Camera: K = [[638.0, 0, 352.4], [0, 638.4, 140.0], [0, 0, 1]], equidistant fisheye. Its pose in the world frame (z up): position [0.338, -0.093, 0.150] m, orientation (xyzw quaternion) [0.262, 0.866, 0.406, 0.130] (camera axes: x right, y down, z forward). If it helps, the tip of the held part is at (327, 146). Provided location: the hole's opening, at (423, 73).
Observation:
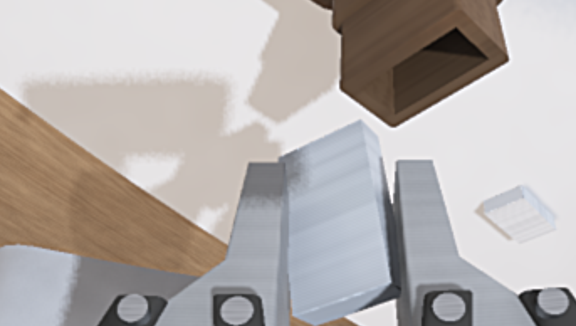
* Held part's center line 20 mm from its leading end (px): (340, 237)
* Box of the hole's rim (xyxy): [359, 26, 489, 115]
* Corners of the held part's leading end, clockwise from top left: (277, 156), (360, 117), (378, 135), (297, 171)
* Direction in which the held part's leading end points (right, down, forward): [-0.14, -0.79, 0.59]
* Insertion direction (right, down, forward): [0.01, -0.77, 0.64]
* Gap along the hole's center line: 1.5 mm
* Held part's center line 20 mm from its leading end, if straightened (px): (323, 235)
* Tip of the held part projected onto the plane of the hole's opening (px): (327, 140)
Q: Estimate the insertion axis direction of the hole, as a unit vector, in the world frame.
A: [0.00, 0.00, -1.00]
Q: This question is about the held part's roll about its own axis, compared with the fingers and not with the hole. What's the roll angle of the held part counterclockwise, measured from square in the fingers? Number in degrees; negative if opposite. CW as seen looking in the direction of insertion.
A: 30
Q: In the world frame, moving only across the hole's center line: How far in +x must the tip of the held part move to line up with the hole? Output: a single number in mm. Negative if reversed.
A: -24.3
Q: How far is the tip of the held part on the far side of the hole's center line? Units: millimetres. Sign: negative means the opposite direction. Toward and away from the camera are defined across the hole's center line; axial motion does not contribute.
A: 17.7
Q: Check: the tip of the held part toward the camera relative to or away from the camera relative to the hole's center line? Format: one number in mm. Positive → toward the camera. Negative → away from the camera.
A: -17.7
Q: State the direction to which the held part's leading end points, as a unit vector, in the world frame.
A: [0.10, -0.12, -0.99]
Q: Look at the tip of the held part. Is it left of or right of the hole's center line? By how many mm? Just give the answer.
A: 17.6 mm left
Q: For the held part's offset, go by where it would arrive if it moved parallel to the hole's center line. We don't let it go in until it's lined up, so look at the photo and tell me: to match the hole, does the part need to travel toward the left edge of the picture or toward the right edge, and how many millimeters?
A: Toward the right edge, 17.6 mm
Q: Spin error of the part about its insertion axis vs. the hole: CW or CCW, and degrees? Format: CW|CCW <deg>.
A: CW 13
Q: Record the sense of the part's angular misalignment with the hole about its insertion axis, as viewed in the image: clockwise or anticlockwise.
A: clockwise
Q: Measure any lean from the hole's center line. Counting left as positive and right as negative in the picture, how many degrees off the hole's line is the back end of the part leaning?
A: -8°
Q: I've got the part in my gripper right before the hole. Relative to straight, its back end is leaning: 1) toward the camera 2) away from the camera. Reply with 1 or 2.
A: 2
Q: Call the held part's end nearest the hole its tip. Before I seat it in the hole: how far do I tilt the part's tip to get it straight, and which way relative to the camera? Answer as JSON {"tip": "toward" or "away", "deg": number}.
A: {"tip": "away", "deg": 3}
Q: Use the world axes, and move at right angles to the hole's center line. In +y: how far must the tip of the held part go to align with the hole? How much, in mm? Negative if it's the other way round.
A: -5.5
